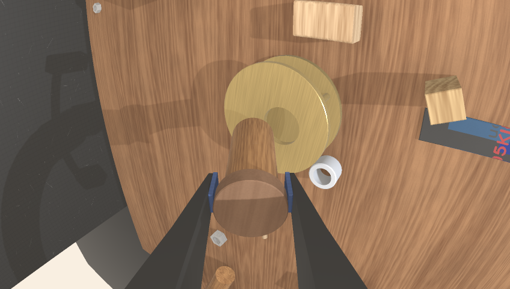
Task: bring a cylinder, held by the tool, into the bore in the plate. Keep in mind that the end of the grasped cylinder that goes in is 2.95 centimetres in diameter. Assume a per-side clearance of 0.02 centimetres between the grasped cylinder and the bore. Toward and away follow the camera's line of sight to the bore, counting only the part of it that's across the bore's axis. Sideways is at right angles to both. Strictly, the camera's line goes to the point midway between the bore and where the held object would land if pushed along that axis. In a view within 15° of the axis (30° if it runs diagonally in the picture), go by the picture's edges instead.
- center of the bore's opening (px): (280, 126)
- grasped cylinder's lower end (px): (253, 136)
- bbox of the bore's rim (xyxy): [263, 107, 299, 144]
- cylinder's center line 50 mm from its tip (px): (251, 175)
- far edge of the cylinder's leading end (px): (240, 150)
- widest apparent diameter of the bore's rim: 40 px
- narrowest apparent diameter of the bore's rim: 32 px
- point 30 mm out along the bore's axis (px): (259, 142)
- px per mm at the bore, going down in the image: 1.4
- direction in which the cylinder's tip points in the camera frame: [0.00, -0.47, 0.88]
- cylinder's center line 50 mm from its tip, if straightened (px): (207, 169)
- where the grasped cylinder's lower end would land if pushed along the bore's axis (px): (266, 127)
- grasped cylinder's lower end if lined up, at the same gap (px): (268, 136)

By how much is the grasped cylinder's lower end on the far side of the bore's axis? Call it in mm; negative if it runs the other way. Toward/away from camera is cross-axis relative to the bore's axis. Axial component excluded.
11.7

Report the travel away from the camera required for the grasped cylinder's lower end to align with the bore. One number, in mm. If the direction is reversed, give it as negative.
-11.7

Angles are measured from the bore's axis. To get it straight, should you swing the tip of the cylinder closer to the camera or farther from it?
closer

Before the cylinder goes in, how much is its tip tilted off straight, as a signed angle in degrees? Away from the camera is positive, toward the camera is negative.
+24°

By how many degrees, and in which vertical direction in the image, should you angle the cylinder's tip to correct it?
21° down

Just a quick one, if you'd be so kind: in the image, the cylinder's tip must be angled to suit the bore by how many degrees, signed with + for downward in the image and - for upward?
+21°
